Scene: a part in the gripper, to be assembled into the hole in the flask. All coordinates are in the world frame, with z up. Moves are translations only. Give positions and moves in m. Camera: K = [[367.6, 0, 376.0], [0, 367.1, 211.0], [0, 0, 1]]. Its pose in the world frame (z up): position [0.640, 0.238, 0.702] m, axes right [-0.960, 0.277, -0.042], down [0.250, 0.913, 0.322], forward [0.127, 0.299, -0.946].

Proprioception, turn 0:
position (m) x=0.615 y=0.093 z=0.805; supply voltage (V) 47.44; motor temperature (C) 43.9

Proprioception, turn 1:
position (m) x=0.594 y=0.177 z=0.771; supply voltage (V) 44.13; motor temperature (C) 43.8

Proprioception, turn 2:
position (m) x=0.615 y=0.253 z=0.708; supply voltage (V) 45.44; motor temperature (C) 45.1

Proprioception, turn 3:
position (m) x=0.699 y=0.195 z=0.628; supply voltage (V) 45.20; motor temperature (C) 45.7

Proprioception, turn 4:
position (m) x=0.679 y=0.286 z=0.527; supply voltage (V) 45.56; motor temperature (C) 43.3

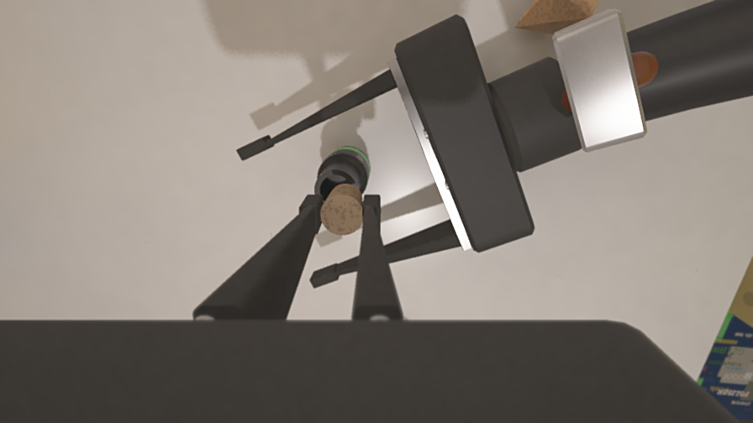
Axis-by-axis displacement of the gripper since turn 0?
x=0.064 y=0.193 z=-0.278

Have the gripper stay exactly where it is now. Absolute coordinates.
x=0.679 y=0.286 z=0.527

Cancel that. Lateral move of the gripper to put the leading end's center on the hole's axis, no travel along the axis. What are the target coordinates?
x=0.689 y=0.286 z=0.527
